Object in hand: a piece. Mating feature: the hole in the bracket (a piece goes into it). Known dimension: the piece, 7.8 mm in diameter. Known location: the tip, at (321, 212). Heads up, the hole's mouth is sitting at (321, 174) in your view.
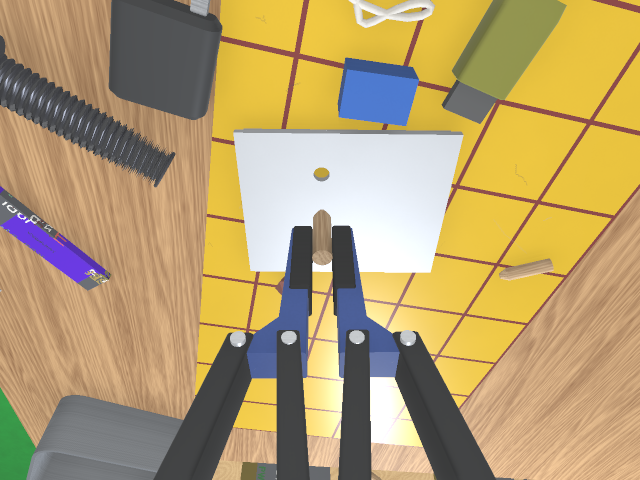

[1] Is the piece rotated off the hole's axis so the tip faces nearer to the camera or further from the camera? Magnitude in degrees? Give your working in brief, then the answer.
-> Tip at (321, 212)
20 mm back along its center line: (322, 241)
If it were straight, that would be at (322, 241)
The difference has a component of 0.0 px nearer to the camera
At about 1.9 px/mm, that's 0.0 / 1.9 = 0.0 mm
Its back end leans asin(0.0 / 20) = 0° that way
Answer: 0°
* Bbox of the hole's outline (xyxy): [313, 167, 329, 181]
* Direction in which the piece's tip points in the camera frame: [0.00, -0.64, 0.77]
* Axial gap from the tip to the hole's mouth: 32.1 mm
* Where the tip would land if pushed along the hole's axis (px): (321, 174)
